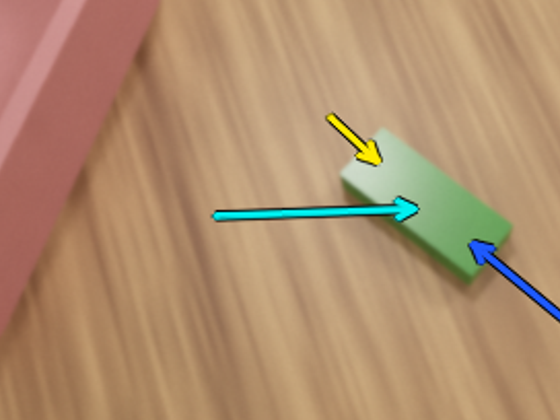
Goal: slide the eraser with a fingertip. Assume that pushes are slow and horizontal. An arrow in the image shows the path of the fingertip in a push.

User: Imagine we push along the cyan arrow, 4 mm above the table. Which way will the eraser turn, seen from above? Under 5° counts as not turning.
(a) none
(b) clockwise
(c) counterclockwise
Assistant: b
